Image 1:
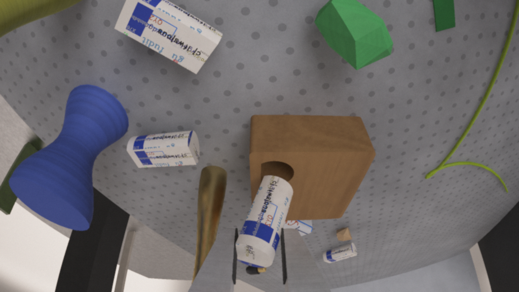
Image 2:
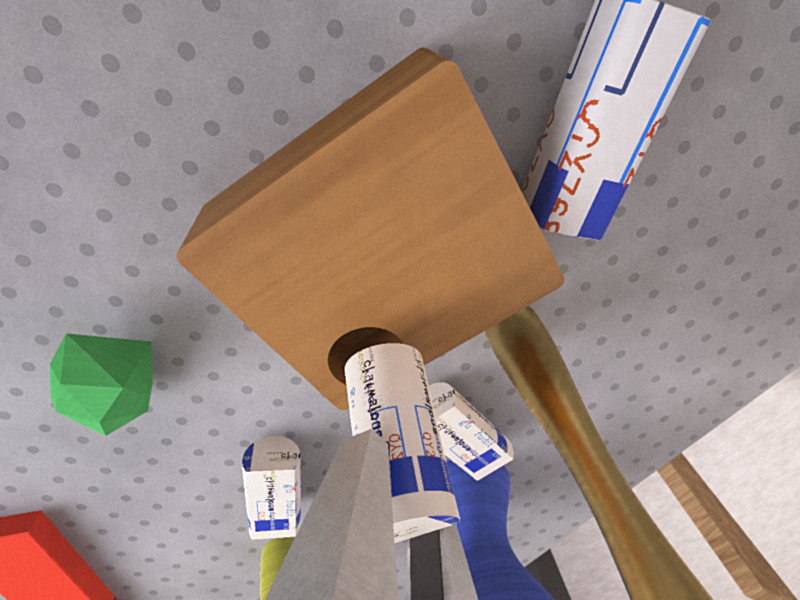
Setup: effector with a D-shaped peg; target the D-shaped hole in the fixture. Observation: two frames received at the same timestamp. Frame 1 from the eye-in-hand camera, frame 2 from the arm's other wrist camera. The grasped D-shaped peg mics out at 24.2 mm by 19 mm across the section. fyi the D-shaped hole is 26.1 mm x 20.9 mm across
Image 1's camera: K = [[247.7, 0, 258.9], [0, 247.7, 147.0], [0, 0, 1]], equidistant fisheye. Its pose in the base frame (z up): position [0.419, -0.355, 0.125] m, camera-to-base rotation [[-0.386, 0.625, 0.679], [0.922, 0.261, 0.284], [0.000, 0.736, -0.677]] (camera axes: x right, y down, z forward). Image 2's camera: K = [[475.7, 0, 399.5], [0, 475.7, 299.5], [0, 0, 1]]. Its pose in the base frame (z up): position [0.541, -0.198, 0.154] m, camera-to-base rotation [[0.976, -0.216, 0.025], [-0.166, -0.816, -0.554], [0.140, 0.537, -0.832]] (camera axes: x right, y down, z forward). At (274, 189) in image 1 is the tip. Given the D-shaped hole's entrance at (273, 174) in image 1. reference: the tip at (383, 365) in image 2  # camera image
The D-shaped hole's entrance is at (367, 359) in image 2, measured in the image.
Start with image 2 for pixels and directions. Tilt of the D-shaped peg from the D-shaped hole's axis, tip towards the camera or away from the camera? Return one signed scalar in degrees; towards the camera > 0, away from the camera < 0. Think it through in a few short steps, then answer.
If it were straight, the D-shaped peg would be seen about 41° from end-on
It's seen about 60° from end-on
Its rear end leans 60 - 41 = 19° away from the camera, so its tip points towards the camera
Answer: +19
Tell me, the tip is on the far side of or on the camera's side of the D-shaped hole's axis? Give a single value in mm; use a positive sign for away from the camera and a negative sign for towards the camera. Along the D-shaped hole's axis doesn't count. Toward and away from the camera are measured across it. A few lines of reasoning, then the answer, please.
Image 2: tip at (383, 365), D-shaped hole at (367, 359)
Image 1: tip at (274, 189), D-shaped hole at (273, 174)
Let g be the gap along the axis, d the offset away from image 2's camera, and s the offset to the right in image 2
s ≈ 4.8 mm
In image 2 it looks 2.5 mm out along the axis: 0.64 g + 0.77 d - 0.02 s = 2.5
In image 1 it looks 9.6 mm out along the axis: 0.81 g - 0.31 d + 0.51 s = 9.6
Solving: g = 7.7 mm, d = -3.0 mm
Answer: -3.0
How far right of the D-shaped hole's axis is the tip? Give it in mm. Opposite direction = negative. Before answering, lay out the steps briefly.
Tip at (383, 365), D-shaped hole at (367, 359)
Gap along the axis ≈ 7.7 mm
Pushed straight in, it lands at (381, 349)
Its miss has a component of 14.8 px right
Scale that way ≈ 3.06 px/mm
Offset = 14.8 / 3.06 = 4.8 mm
Answer: +4.8
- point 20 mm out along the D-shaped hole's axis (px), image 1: (274, 201)
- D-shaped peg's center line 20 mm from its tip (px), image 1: (265, 214)
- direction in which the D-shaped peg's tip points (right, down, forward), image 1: [0.30, -0.60, 0.74]
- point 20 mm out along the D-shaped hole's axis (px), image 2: (373, 402)
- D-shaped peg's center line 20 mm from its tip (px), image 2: (394, 425)
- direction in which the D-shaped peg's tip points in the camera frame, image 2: [-0.17, -0.78, 0.60]
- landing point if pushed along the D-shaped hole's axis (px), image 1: (273, 179)
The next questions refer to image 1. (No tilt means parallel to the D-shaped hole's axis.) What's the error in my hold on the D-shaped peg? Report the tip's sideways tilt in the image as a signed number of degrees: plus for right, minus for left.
17°
